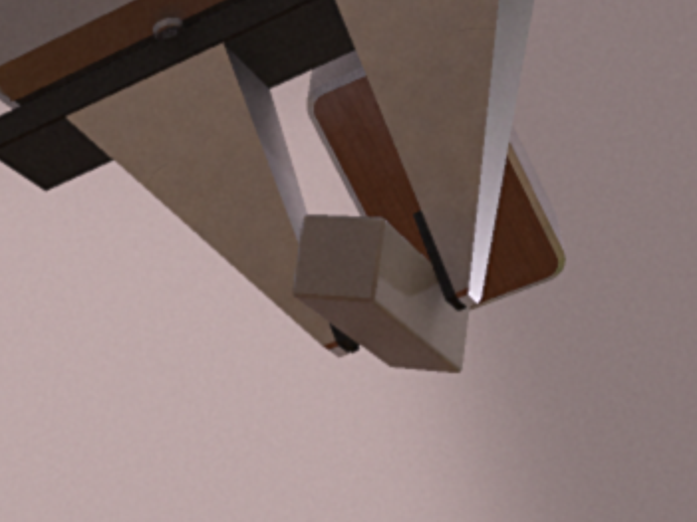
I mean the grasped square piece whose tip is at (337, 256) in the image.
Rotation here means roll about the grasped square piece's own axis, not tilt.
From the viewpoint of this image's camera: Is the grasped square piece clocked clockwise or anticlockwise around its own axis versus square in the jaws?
Clockwise

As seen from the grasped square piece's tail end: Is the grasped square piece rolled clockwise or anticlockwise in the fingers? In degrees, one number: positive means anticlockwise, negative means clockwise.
27

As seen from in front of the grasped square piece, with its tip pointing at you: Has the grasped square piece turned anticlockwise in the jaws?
No

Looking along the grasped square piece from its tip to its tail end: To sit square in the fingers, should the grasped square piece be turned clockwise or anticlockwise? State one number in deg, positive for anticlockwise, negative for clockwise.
27
